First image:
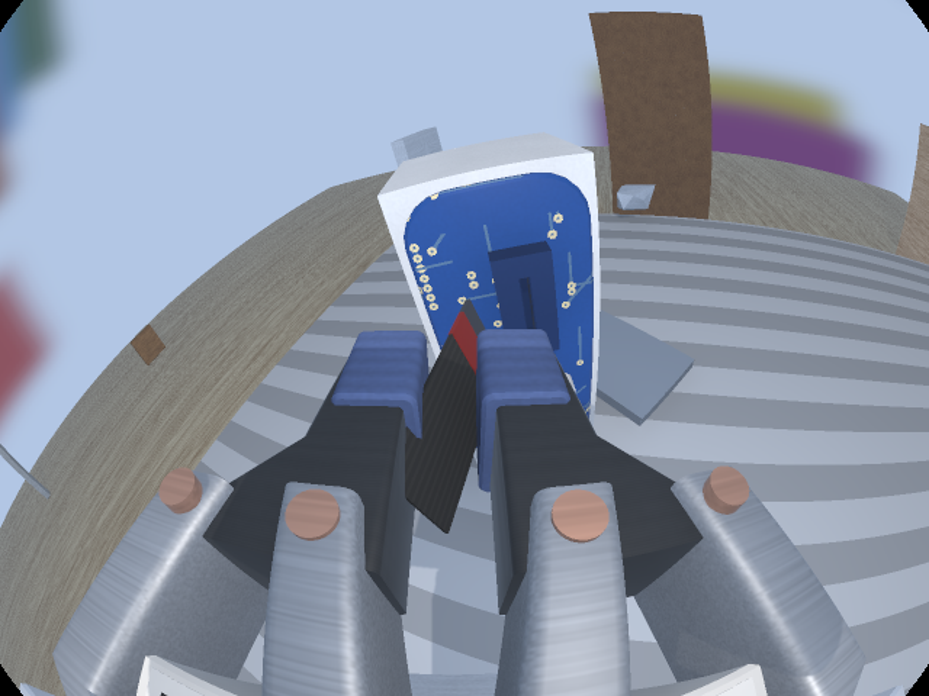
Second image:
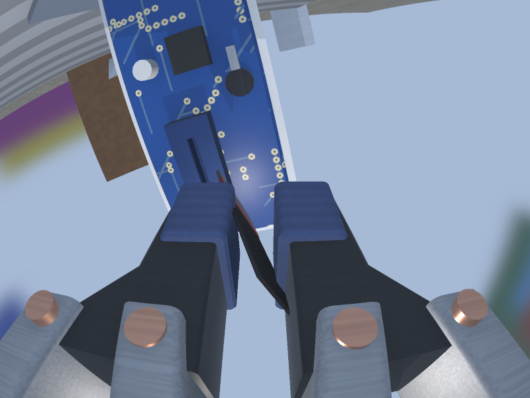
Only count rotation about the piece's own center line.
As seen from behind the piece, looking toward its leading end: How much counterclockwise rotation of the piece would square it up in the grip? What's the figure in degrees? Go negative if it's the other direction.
-26
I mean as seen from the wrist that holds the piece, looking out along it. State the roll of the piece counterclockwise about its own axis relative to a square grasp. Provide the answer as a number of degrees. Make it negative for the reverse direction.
26
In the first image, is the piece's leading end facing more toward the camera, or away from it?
away
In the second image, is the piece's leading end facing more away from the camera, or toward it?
away
